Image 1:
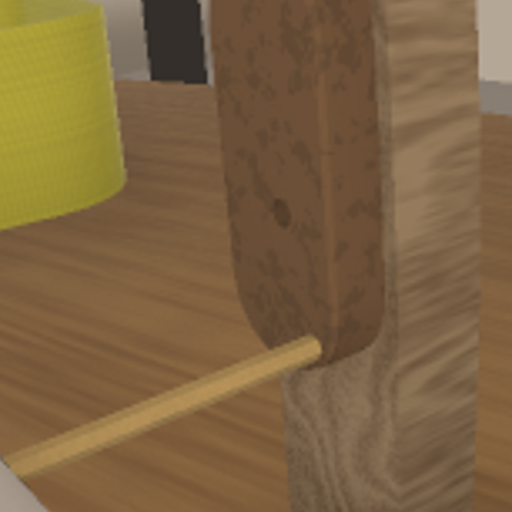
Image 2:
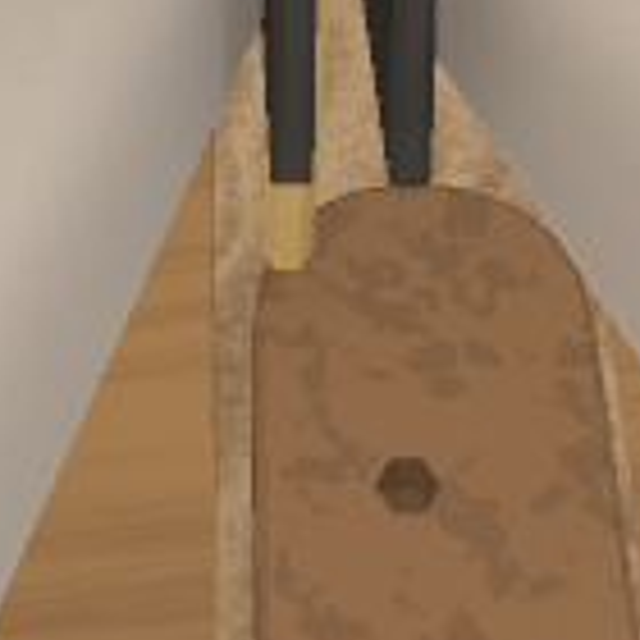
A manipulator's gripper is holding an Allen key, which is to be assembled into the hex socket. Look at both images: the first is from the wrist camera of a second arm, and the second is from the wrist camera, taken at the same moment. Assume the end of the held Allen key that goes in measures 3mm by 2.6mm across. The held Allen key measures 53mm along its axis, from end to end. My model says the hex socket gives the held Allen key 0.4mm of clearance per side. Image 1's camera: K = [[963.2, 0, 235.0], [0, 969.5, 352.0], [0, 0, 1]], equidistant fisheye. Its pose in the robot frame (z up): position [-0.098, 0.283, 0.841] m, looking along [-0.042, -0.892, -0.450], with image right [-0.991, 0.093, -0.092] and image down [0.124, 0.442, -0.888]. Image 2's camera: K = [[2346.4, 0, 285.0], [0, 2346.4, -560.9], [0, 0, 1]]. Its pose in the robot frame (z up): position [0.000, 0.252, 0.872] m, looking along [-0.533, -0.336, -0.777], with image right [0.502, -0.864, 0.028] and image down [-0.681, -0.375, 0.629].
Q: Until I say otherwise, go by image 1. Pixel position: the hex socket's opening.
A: (281, 213)
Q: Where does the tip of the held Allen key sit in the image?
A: (315, 346)
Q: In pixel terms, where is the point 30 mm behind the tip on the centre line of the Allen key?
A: (80, 442)
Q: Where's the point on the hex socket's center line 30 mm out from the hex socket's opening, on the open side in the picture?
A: (41, 290)
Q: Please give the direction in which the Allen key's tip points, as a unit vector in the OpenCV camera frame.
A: [0.83, -0.32, 0.46]
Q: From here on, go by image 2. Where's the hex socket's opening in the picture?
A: (407, 486)
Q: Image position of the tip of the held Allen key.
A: (287, 252)
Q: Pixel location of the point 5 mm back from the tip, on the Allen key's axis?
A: (290, 205)
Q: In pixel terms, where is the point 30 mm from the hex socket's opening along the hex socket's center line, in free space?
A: (445, 183)
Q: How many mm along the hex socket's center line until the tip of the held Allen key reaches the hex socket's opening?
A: 1 mm
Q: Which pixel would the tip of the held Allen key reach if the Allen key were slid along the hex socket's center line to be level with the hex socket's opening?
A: (286, 264)
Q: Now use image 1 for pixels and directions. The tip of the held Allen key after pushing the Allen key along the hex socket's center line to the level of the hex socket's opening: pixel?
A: (323, 342)
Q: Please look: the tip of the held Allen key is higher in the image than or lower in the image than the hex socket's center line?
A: lower
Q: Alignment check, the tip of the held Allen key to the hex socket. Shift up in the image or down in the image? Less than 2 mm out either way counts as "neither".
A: up
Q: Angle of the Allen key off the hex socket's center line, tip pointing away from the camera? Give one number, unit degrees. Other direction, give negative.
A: 0
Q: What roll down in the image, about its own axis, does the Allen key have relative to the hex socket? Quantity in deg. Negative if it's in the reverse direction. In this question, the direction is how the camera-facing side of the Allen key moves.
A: 4
